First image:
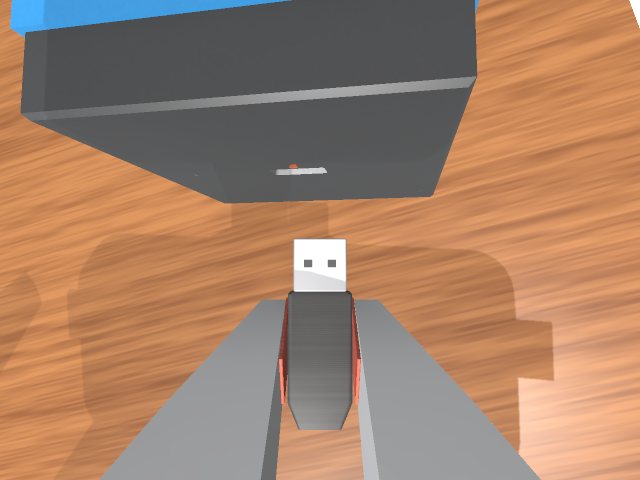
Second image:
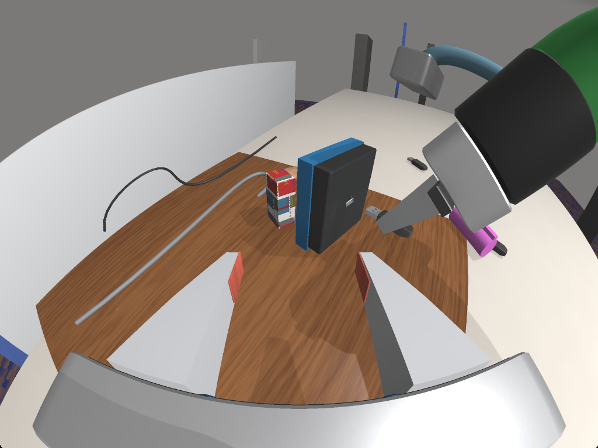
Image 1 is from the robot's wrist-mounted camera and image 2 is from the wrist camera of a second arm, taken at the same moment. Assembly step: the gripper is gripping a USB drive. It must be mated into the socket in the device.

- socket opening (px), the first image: (299, 171)
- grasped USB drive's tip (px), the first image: (319, 239)
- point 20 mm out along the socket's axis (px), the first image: (298, 256)
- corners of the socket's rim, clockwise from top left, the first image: (269, 170), (324, 167), (327, 173), (276, 175)
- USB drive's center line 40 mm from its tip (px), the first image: (319, 416)
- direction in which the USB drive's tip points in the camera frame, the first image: [0.00, -1.00, 0.09]
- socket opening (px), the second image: (350, 202)
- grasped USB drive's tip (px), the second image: (368, 209)
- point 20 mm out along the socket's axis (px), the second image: (369, 212)
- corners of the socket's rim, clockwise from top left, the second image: (346, 202), (354, 196), (353, 201), (345, 207)
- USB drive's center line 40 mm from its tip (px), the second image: (409, 231)
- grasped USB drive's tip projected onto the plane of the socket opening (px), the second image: (352, 201)
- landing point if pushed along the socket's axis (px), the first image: (319, 172)
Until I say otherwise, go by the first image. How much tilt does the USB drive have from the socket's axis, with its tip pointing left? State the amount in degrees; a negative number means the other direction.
0.0
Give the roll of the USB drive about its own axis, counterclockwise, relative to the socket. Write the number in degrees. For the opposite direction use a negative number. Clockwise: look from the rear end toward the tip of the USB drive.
-10.6
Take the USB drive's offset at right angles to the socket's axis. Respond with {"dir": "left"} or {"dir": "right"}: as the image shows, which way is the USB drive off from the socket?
{"dir": "right"}
